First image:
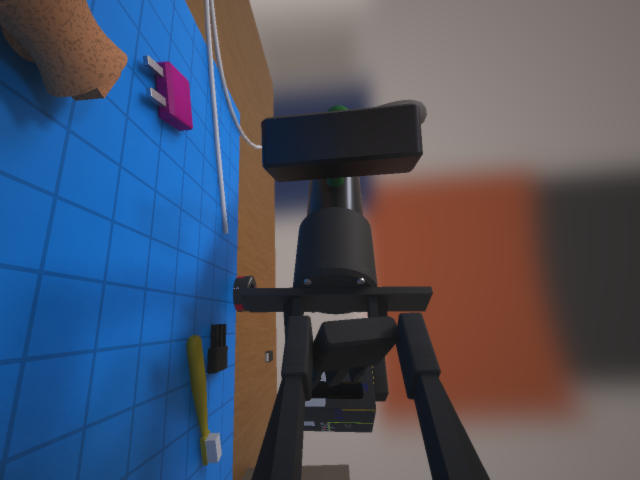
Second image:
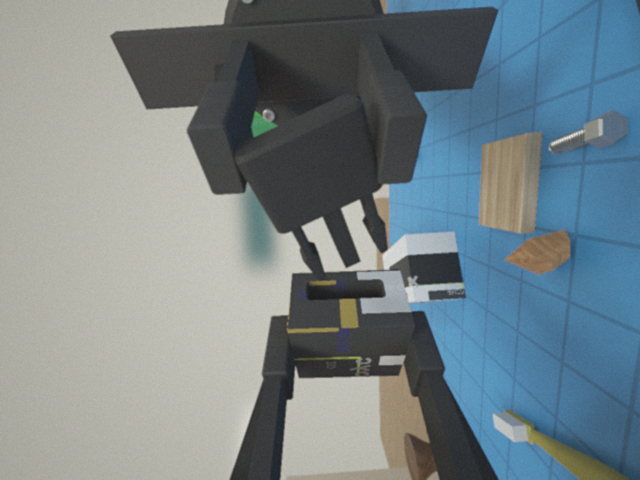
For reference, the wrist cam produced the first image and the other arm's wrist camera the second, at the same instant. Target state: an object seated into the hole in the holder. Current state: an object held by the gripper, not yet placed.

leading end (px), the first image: (331, 378)
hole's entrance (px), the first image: (335, 389)
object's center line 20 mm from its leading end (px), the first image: (343, 359)
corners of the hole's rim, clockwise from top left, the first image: (308, 381), (362, 381), (363, 399), (307, 398)
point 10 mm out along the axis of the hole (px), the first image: (334, 381)
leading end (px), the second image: (350, 259)
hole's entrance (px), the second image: (345, 289)
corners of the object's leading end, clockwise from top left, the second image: (313, 267), (379, 237), (388, 250), (319, 282)
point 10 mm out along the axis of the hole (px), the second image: (345, 270)
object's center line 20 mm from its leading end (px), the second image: (330, 211)
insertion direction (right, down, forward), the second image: [0.05, 0.73, 0.68]
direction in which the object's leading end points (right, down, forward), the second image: [0.33, 0.69, 0.64]
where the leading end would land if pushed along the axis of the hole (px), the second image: (349, 288)
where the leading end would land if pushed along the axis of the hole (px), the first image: (332, 390)
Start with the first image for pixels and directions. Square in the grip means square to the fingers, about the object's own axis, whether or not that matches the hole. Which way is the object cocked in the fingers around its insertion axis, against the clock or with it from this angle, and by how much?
Against the clock, 14°
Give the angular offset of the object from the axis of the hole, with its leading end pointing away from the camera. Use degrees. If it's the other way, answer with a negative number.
+2
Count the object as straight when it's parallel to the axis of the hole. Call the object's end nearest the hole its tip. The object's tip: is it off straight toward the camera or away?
Away, by 2°.
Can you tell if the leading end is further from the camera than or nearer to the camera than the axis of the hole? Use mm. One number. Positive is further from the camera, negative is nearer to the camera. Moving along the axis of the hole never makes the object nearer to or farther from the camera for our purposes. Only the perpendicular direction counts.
0
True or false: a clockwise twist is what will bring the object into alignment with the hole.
True
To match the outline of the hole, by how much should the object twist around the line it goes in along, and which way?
Clockwise, 15°.
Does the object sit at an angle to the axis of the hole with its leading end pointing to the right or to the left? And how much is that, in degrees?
17° left
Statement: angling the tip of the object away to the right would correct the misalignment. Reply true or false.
true
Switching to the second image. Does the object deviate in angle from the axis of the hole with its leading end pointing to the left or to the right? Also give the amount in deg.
17° right
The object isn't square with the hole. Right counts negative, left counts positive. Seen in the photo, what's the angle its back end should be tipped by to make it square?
-17°
